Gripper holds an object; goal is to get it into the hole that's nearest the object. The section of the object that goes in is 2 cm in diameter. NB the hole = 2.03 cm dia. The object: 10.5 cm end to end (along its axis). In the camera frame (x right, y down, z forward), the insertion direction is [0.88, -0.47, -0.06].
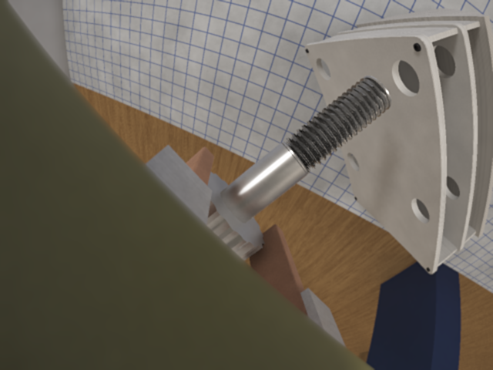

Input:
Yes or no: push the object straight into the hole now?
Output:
No. Swing the object's back end 11 degrees up in the image and 7 degrees closer to the camera, pivoting on its tip. Then push it straight in.
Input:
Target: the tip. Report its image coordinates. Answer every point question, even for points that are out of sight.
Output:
x=378, y=91
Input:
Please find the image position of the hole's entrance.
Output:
x=405, y=78
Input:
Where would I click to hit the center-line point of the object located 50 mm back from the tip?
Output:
x=302, y=152
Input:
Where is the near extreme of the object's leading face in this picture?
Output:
x=385, y=88
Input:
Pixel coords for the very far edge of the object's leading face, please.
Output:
x=371, y=94
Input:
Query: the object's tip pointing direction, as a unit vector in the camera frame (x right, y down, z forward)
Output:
[0.76, -0.61, -0.20]
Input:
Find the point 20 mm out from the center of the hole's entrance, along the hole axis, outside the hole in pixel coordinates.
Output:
x=379, y=90
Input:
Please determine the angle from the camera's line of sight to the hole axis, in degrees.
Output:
49 degrees
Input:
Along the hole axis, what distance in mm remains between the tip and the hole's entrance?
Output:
20.5 mm
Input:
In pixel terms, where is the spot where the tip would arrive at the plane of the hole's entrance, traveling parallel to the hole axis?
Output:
x=405, y=78
